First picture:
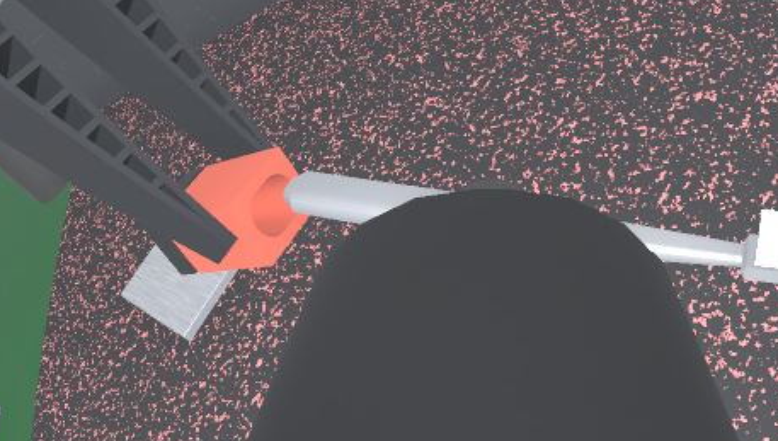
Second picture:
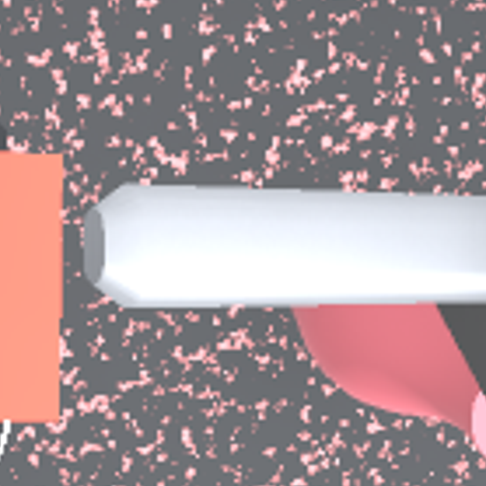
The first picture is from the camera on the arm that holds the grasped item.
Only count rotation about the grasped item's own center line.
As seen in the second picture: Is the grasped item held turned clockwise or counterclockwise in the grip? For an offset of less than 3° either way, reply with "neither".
Clockwise
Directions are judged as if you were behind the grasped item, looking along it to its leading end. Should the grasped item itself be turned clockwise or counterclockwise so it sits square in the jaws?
Clockwise
